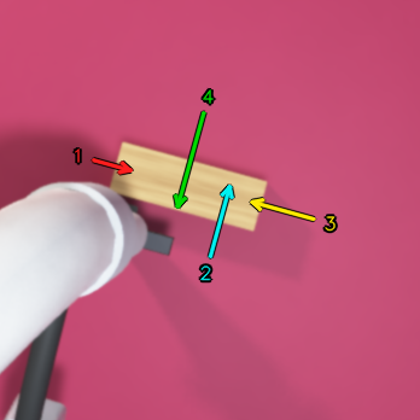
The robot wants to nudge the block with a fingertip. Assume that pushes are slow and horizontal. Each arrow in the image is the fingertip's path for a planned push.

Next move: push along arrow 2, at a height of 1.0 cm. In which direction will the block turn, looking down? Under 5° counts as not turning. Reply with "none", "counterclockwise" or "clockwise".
counterclockwise
